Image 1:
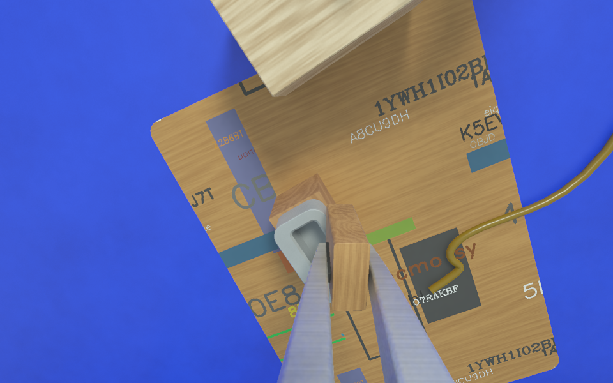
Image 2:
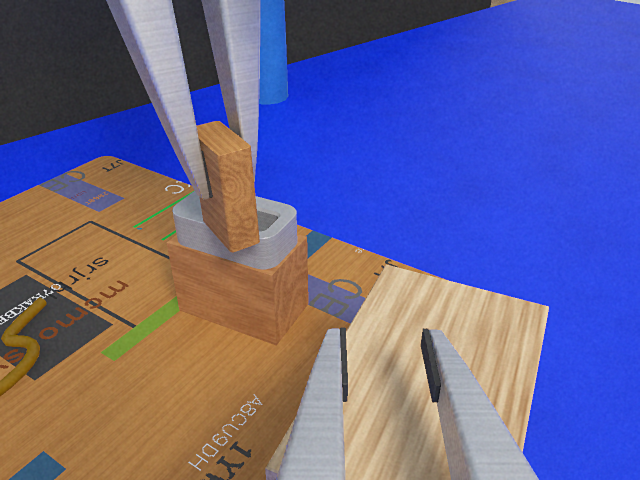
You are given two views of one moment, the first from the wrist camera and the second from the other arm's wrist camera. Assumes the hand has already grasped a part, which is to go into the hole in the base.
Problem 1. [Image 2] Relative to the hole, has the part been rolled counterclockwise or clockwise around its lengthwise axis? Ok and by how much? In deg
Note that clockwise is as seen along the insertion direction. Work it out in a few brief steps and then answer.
Across its leading end, its midline runs from (216, 236) to (245, 226)
Matched to the hole, that would run from (221, 239) to (239, 223)
So it's rolled about 31° clockwise
Answer: clockwise, 31°

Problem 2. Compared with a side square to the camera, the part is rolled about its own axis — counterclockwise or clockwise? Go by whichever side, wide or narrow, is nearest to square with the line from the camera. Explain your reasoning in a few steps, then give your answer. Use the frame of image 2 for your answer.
Across its leading end, its midline runs from (216, 236) to (245, 226)
Square to the camera, that would run from (214, 233) to (246, 229)
So it's rolled about 21° counterclockwise
Answer: counterclockwise

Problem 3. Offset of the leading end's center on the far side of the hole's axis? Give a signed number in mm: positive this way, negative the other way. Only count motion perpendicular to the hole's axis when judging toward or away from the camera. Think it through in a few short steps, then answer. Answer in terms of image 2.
Image 2: leading end at (230, 231), hole at (241, 214)
Image 1: leading end at (339, 231), hole at (317, 250)
Let g be the gap along the axis, d the offset away from image 2's camera, and s the offset to the right in image 2
s ≈ -6.7 mm
In image 2 it looks -8.4 mm out along the axis: 0.85 g + 0.52 d + 0.01 s = -8.4
In image 1 it looks -11.5 mm out along the axis: 0.47 g + 0.8 d - 0.39 s = -11.5
Solving: g = 1.5 mm, d = -18.5 mm
Answer: -18.5

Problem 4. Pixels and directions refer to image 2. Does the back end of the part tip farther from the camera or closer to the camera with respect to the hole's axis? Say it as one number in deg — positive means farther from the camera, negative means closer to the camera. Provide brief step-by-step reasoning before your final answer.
If it were straight, the part would be seen about 57° from end-on
It's seen about 57° from end-on
Its back end leans 57 - 57 = 0°
Answer: 0
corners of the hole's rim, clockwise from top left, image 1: (290, 233), (315, 220), (344, 266), (320, 278)
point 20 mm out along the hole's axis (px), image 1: (318, 266)
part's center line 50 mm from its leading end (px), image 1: (349, 273)
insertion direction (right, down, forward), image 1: [0.00, -0.30, 0.95]
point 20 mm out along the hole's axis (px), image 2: (238, 182)
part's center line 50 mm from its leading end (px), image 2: (219, 144)
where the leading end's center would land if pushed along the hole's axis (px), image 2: (231, 233)
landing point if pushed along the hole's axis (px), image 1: (338, 230)
